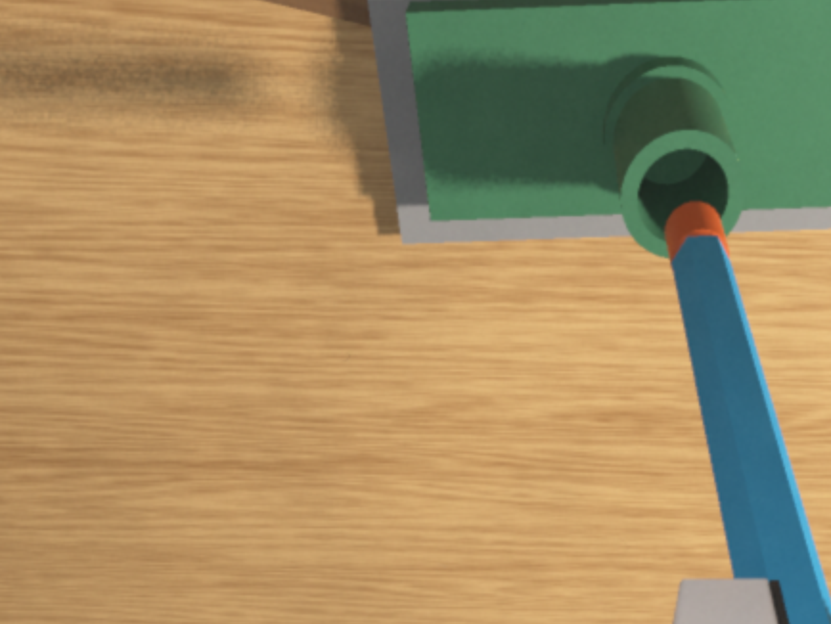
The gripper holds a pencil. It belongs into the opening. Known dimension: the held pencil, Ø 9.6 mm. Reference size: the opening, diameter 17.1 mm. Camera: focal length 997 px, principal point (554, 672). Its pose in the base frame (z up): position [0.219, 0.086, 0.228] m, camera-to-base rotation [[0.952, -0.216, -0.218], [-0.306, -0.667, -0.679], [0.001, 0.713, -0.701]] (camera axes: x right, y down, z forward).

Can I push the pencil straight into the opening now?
Yes. It's lined up and straight, so guide it straight in.
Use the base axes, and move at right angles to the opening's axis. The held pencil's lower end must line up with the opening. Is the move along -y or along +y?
-y
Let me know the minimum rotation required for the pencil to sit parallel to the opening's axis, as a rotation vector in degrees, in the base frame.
[0, 0, 0]
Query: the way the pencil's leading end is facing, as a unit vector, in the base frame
[0.00, 0.00, -1.00]
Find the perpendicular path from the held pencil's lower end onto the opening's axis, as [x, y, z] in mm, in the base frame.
[-0.3, -2.2, 0.0]
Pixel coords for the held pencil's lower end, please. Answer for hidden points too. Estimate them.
(692, 228)
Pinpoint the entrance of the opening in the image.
(682, 197)
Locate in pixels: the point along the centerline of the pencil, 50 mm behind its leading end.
(728, 375)
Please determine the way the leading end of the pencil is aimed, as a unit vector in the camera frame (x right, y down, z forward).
[0.00, -0.71, 0.70]
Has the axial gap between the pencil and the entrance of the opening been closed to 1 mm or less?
No
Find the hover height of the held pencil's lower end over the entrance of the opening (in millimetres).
19.8 mm
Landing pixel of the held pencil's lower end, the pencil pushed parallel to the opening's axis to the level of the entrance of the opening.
(681, 185)
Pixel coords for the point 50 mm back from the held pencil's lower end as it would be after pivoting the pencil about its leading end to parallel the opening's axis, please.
(728, 375)
